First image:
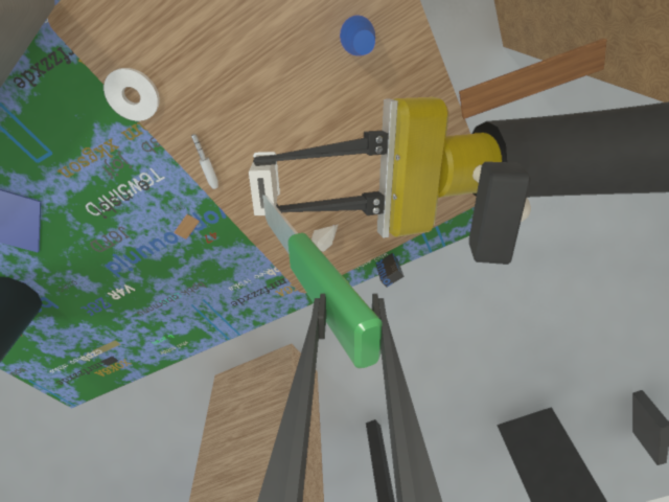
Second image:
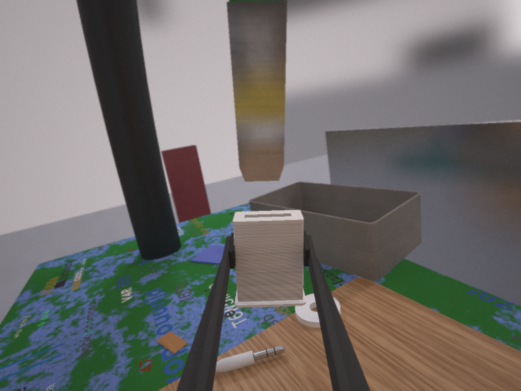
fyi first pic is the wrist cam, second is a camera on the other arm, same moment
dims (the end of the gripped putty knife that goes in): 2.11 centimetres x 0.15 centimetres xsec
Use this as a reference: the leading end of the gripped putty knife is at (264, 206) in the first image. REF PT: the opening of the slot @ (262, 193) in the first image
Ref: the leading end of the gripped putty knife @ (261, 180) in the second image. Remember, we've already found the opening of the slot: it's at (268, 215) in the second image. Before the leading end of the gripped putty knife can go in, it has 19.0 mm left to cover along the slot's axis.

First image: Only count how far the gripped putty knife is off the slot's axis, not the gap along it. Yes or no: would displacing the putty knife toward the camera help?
Yes
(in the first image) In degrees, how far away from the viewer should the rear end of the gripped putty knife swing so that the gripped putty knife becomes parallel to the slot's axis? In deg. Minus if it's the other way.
7
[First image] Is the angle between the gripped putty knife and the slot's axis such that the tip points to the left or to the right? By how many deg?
Left, 18°
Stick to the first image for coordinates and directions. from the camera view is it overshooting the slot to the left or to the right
to the right
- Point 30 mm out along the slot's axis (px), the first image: (258, 209)
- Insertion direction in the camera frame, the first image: [-0.10, -0.48, 0.87]
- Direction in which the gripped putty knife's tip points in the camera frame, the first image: [-0.42, -0.43, 0.80]
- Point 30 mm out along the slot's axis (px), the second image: (266, 157)
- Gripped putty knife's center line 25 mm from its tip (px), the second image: (260, 132)
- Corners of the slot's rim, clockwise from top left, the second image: (244, 214), (291, 213), (291, 216), (244, 217)
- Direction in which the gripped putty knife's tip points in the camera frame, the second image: [0.02, 0.83, 0.56]
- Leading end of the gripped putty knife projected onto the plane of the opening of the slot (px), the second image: (263, 217)
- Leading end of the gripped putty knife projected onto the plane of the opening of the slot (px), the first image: (266, 196)
